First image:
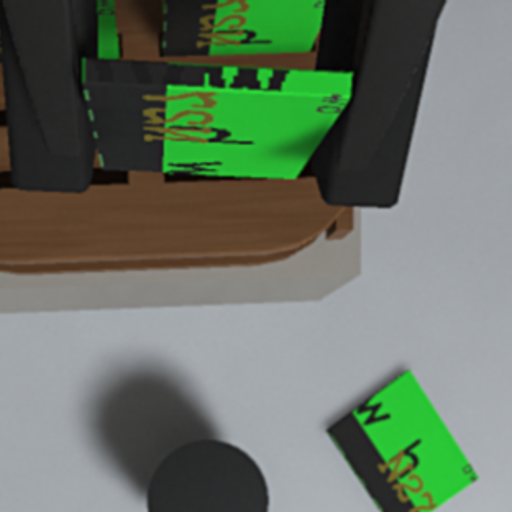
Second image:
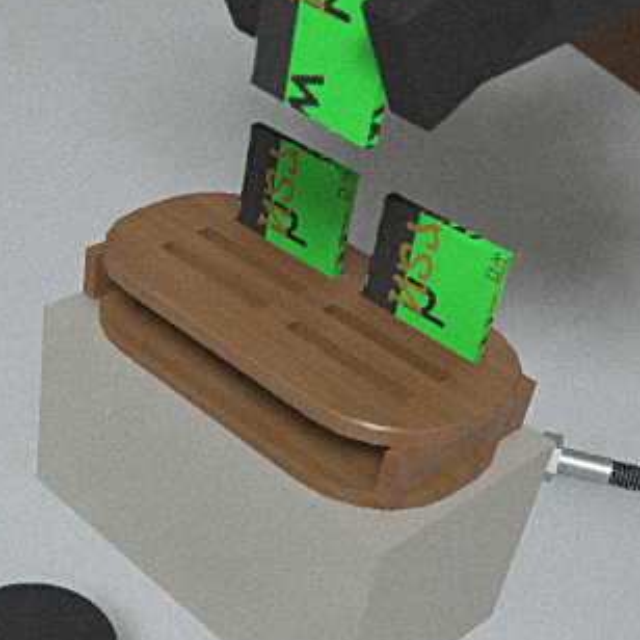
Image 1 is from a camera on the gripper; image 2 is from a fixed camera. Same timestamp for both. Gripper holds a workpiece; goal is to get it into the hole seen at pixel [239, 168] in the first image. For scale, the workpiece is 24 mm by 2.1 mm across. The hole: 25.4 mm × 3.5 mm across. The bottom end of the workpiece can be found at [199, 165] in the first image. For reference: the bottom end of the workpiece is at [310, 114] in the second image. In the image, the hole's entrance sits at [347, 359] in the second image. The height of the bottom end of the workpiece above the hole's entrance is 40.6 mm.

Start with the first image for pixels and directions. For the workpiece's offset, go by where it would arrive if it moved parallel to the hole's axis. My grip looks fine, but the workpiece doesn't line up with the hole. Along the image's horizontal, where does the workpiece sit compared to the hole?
To the left of it.
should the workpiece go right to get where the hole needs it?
yes
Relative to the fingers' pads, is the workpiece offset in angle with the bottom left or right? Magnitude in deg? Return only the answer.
0 degrees
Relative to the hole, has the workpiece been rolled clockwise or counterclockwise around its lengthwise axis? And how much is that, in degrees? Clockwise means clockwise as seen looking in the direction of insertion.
Clockwise, 5 degrees
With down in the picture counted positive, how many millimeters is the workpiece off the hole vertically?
9.3 mm
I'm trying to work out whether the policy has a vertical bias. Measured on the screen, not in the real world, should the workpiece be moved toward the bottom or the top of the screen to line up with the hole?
Top
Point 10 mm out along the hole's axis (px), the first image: [246, 151]
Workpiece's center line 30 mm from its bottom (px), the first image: [216, 84]
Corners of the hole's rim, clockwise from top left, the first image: [163, 159], [315, 154], [315, 177], [163, 183]
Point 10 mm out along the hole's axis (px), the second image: [359, 307]
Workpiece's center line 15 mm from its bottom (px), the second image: [328, 9]
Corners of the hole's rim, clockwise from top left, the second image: [283, 326], [297, 320], [416, 395], [401, 402]
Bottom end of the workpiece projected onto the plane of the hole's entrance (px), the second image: [268, 350]
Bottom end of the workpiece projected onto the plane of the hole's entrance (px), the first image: [186, 228]
